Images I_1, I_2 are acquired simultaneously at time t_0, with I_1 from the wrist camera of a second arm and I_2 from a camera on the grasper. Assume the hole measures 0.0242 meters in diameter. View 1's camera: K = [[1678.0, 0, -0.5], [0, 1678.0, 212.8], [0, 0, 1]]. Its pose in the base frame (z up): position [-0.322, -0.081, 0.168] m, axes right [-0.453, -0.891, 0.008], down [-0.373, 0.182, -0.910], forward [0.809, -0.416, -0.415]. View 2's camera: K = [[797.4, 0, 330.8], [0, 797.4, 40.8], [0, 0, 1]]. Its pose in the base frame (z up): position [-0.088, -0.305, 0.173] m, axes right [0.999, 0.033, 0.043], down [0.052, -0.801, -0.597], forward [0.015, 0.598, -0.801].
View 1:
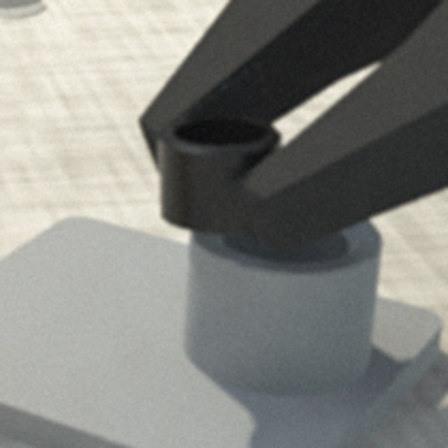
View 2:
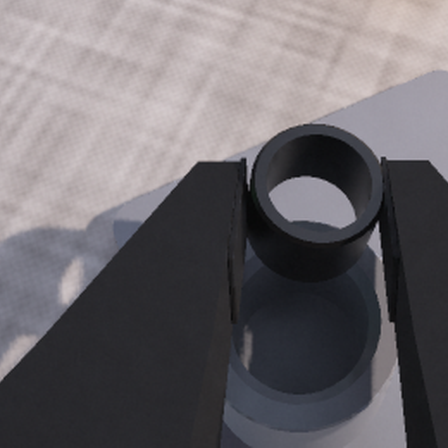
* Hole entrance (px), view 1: (285, 230)
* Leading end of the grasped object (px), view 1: (220, 213)
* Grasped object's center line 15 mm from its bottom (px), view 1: (220, 135)
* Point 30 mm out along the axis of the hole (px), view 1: (298, 82)
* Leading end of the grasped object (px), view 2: (308, 220)
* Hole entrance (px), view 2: (300, 317)
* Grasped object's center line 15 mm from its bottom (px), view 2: (319, 182)
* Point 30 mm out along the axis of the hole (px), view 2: (303, 250)
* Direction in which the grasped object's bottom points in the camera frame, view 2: [-0.14, 0.59, 0.79]
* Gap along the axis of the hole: 6.6 mm
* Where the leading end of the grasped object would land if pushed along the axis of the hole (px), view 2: (307, 235)
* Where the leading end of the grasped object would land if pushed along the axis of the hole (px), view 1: (218, 245)
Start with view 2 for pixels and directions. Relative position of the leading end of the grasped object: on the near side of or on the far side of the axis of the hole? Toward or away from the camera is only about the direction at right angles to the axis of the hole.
Far side
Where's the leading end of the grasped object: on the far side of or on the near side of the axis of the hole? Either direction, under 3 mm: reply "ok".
Far side
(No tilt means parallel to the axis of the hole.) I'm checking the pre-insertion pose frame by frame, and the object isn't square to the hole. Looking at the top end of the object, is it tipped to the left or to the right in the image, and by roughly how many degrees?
To the right, about 6°
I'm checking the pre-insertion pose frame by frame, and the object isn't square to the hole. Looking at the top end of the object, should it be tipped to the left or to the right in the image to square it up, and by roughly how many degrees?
To the left, about 6°
